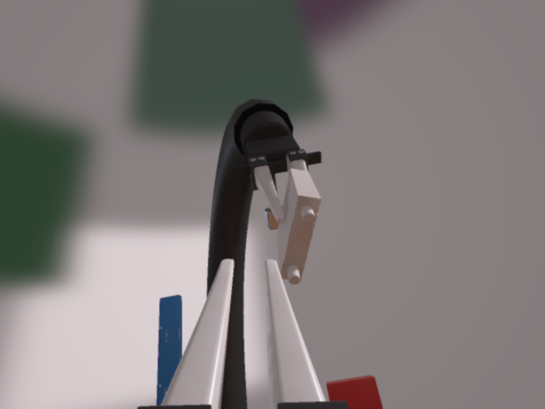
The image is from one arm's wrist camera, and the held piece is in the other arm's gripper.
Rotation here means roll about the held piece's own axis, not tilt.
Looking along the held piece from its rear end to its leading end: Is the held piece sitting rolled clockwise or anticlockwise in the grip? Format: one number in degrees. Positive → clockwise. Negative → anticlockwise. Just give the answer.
-17.9
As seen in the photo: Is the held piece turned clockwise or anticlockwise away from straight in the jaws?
Clockwise
